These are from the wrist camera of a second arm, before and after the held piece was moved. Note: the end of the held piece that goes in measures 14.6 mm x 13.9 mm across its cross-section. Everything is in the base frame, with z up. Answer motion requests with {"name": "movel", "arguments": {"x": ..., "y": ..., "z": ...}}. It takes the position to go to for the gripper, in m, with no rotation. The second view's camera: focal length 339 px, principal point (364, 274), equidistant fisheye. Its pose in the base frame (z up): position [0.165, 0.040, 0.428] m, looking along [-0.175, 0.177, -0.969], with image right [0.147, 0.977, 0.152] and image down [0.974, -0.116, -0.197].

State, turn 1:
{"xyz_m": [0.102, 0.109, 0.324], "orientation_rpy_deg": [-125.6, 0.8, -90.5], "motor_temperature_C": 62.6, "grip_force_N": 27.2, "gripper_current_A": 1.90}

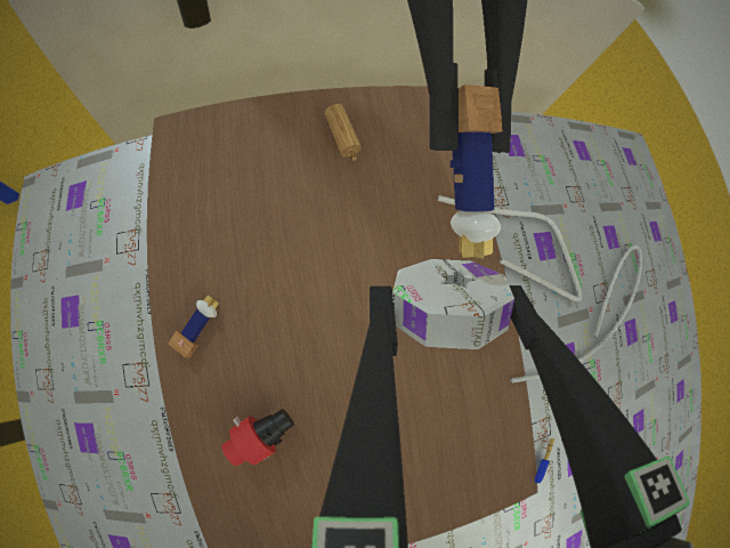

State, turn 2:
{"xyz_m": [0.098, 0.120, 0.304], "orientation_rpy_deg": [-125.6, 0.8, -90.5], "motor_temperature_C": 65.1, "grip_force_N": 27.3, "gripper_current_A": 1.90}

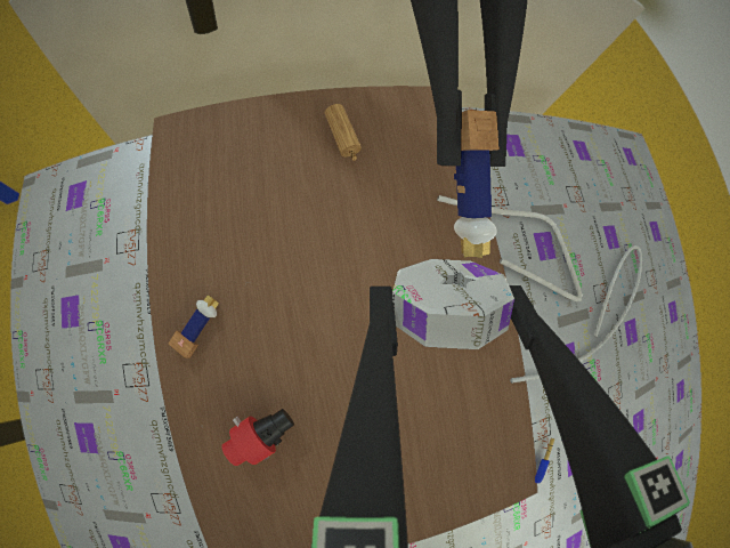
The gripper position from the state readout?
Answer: [0.098, 0.120, 0.304]
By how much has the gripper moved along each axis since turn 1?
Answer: [-0.004, 0.011, -0.020]
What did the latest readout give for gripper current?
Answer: 1.90 A
